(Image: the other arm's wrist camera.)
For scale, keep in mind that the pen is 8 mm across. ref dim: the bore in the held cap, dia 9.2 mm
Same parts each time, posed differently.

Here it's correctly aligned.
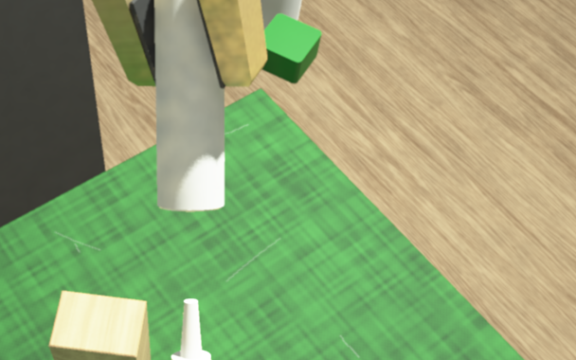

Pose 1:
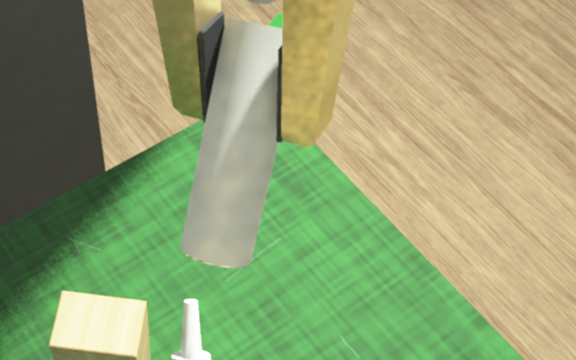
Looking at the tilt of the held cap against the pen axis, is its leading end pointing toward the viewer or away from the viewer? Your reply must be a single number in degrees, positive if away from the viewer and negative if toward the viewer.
4

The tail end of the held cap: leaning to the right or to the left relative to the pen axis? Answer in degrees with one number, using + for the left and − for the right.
-11

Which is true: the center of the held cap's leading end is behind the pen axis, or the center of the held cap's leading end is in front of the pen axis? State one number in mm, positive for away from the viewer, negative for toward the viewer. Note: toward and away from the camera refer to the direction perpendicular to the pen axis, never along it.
-12.2
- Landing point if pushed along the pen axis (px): (215, 321)
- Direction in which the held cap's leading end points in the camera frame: [-0.20, 0.94, 0.29]

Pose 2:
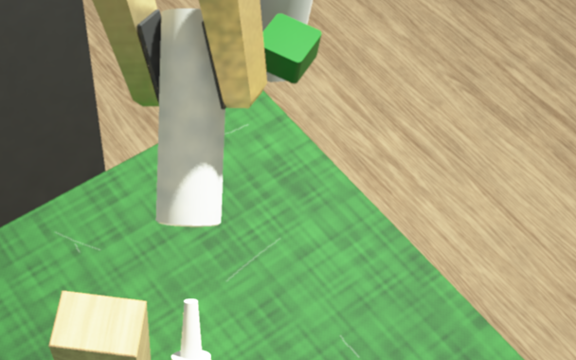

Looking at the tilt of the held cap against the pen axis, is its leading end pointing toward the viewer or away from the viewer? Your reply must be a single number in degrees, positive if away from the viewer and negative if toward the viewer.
-3

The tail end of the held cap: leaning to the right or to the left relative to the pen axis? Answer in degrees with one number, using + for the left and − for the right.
-2

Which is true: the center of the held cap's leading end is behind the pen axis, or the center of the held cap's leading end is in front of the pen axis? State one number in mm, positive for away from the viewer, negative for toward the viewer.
3.4
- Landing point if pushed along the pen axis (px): (188, 296)
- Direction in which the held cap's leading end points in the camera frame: [-0.04, 0.98, 0.17]

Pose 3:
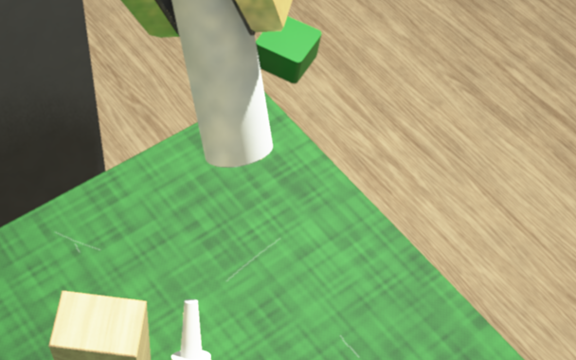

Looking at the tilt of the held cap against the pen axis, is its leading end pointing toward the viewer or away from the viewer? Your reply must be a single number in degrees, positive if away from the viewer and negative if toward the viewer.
19

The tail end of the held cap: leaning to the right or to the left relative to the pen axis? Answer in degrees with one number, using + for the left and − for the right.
11

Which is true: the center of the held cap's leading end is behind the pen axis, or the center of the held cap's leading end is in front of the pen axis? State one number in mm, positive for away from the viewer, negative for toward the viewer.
-0.3
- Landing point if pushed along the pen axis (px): (237, 301)
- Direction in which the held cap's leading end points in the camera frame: [0.20, 0.84, 0.51]

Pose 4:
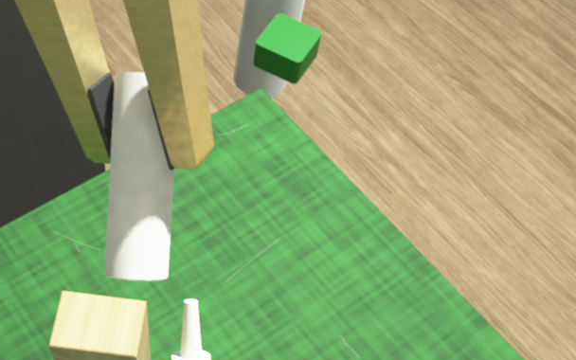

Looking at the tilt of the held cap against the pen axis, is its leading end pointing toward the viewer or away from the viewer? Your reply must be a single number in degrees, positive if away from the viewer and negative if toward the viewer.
-7

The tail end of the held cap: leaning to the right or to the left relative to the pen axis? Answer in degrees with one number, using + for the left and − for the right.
-4

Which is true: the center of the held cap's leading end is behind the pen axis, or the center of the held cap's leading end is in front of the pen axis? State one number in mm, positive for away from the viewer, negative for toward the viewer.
4.8
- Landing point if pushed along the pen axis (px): (136, 294)
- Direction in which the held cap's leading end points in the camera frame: [-0.06, 0.99, 0.10]

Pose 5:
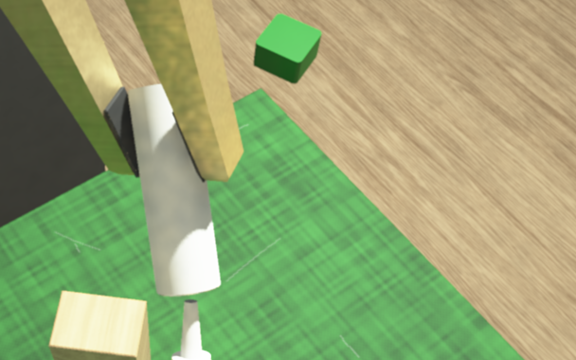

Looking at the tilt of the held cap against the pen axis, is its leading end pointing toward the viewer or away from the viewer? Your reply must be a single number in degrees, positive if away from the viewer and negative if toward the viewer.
-5

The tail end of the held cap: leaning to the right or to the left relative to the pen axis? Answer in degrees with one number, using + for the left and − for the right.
8

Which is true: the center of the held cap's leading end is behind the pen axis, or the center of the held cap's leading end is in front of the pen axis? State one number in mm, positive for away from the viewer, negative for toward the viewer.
1.6
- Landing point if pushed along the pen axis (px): (188, 298)
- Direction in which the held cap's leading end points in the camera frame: [0.13, 0.98, 0.15]

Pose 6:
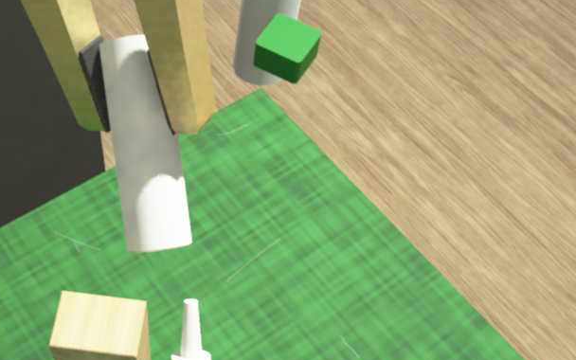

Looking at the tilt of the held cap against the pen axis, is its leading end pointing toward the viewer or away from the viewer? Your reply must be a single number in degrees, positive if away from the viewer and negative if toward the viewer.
-6

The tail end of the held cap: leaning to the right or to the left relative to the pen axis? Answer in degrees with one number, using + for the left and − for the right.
7

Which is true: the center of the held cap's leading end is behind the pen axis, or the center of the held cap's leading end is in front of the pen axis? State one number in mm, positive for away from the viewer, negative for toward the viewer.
2.0
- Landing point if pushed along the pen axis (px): (160, 298)
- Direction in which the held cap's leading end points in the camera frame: [0.12, 0.98, 0.12]

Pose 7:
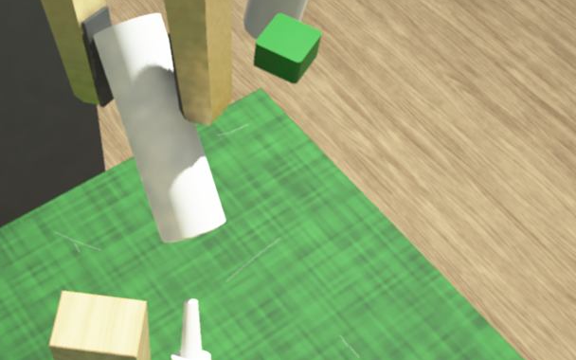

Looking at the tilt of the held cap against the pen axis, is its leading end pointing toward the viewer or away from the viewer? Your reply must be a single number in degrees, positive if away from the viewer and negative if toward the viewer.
-2

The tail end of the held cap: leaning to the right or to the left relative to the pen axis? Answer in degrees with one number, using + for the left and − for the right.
18

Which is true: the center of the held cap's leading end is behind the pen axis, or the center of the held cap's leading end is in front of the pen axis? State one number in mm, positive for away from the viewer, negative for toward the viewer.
-1.6
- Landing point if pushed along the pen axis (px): (194, 303)
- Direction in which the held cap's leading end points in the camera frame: [0.31, 0.93, 0.19]
